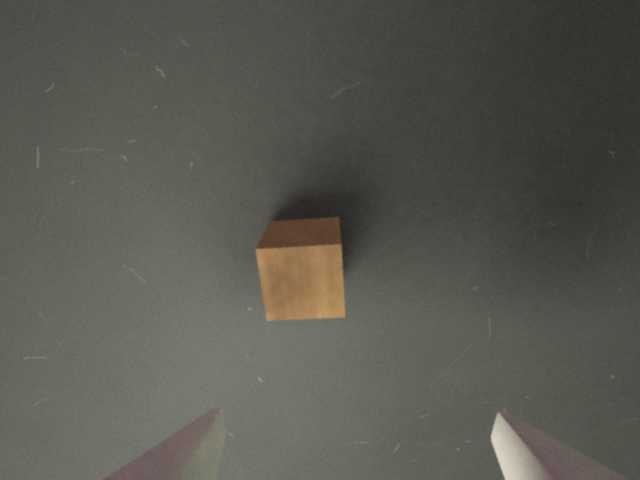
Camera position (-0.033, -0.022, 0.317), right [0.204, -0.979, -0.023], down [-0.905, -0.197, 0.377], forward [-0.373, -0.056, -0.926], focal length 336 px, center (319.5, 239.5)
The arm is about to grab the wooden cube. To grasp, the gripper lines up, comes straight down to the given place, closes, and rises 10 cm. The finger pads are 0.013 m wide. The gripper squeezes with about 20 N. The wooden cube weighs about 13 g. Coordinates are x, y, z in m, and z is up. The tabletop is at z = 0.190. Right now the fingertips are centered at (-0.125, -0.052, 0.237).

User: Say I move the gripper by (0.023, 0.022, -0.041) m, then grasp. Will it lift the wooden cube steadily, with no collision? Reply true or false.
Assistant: true

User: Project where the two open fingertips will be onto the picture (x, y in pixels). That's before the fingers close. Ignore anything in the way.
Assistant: (205, 286) and (419, 287)
